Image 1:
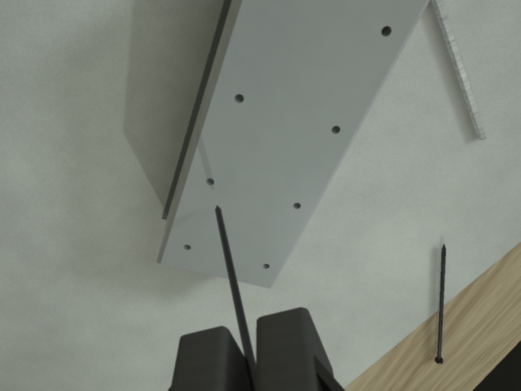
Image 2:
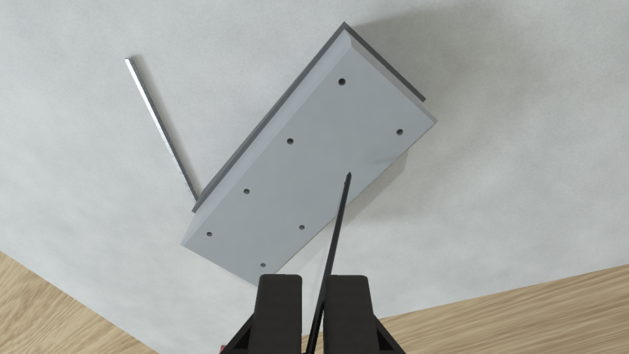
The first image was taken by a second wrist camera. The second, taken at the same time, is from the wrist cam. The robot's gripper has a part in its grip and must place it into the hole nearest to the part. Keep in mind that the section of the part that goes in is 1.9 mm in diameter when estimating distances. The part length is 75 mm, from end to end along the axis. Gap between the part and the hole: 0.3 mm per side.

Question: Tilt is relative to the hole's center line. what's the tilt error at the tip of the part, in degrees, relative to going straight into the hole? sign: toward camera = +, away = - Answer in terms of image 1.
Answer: -9°

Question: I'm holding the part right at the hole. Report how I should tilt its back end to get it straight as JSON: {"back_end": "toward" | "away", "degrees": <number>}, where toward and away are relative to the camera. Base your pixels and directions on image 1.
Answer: {"back_end": "away", "degrees": 9}

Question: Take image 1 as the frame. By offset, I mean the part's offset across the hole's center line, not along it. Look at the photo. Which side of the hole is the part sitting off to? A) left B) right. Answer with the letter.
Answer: B

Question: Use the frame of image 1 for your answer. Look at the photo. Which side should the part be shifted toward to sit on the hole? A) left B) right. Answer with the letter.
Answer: A

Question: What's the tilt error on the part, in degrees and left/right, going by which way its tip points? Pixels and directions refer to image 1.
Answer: 9° left

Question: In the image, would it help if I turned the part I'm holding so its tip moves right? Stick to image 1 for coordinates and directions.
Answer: Yes

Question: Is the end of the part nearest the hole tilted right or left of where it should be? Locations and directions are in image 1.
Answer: left

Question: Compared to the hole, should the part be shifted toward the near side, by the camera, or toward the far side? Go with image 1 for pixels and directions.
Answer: Toward the near side, 6.5 mm.

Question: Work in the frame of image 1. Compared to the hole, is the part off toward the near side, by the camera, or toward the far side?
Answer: Toward the far side, 6.5 mm.
